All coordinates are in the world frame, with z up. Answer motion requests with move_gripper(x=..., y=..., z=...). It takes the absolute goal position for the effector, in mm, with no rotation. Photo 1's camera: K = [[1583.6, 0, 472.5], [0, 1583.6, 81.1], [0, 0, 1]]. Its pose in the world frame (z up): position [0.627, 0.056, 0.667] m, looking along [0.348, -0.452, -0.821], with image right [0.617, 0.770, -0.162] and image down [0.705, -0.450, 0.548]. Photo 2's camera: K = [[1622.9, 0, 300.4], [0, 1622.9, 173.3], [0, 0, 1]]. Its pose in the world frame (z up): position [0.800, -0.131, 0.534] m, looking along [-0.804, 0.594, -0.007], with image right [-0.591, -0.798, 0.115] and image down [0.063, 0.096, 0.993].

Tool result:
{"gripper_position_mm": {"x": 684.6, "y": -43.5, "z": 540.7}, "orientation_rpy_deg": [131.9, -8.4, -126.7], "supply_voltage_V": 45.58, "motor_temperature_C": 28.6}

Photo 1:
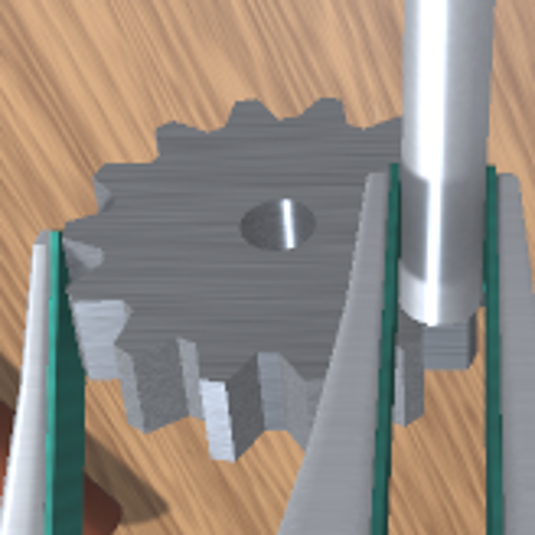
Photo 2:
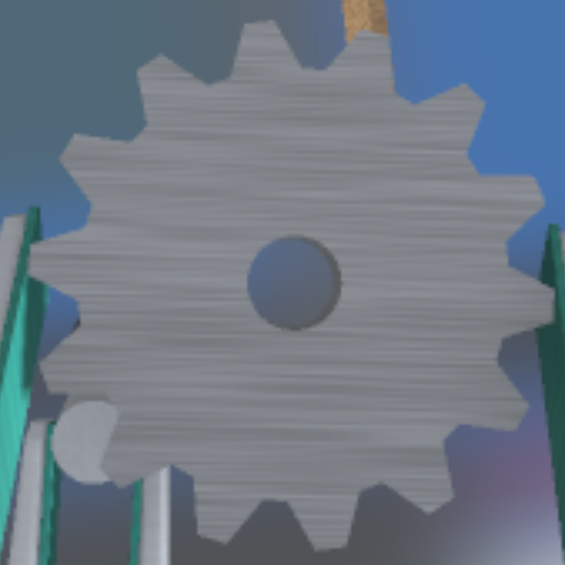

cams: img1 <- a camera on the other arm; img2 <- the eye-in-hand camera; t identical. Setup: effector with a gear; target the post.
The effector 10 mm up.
move_gripper(x=684.6, y=-43.5, z=550.7)
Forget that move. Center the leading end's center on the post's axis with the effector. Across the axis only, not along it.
move_gripper(x=696.8, y=-28.3, z=553.6)
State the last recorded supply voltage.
45.58 V
